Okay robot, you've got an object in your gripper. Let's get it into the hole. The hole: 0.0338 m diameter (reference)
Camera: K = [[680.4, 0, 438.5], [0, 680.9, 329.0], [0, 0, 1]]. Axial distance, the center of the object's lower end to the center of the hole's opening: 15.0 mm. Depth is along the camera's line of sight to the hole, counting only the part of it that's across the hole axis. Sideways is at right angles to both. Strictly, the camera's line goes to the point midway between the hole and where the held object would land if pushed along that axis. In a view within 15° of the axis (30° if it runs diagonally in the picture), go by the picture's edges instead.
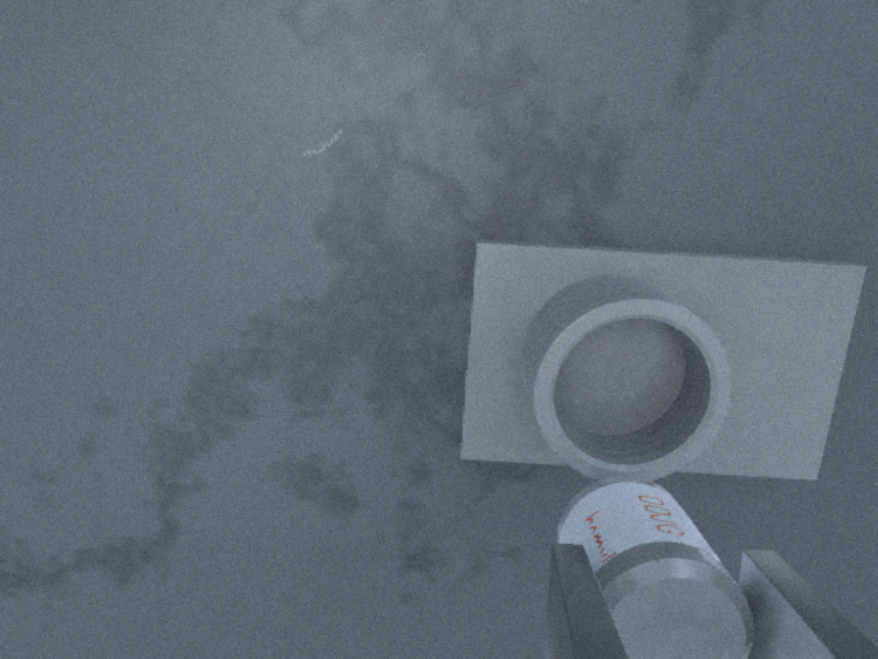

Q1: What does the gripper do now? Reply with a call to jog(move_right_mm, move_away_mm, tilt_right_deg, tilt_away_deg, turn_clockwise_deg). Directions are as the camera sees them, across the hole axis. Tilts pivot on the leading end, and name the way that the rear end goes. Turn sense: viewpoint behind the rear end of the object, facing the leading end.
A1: jog(16.2, -17.6, -1, 5, 0)
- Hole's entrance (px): (633, 395)
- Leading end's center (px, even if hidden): (619, 531)
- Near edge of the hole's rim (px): (597, 330)
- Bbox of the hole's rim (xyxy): [554, 319, 712, 467]
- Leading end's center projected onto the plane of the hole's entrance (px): (602, 494)
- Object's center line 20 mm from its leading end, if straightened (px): (648, 595)
